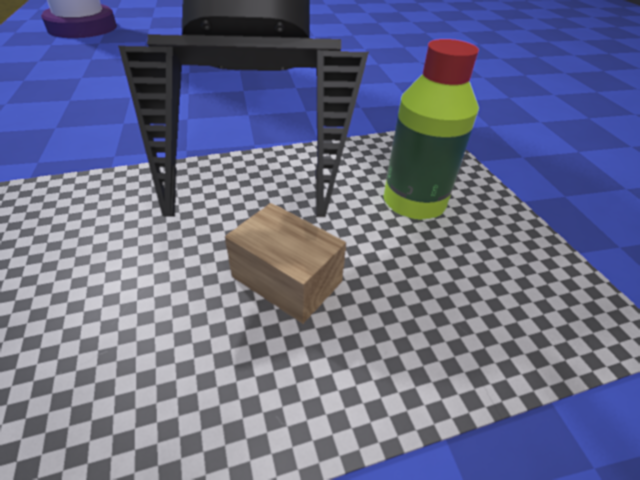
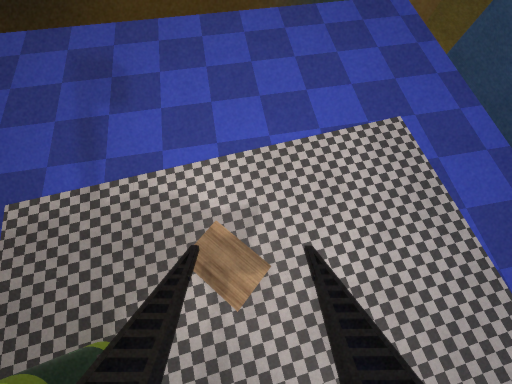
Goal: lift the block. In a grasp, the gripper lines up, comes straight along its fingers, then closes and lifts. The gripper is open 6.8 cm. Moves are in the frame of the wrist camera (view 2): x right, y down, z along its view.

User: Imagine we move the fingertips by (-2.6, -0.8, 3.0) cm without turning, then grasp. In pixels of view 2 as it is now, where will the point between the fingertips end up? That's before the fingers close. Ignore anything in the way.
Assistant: (218, 227)

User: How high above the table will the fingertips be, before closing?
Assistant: 3.1 cm

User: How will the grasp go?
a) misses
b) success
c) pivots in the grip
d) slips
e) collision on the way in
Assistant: d

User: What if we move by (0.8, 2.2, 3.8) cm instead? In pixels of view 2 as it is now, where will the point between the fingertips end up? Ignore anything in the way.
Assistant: (261, 262)

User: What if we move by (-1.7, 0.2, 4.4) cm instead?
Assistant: (232, 237)

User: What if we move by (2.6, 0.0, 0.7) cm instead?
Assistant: (290, 245)

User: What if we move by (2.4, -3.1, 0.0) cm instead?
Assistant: (288, 200)

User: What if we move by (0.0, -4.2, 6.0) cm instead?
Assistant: (253, 186)

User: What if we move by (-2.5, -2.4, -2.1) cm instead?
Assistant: (205, 213)

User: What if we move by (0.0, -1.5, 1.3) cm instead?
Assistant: (252, 222)

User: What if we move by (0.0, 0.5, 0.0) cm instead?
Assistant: (251, 255)
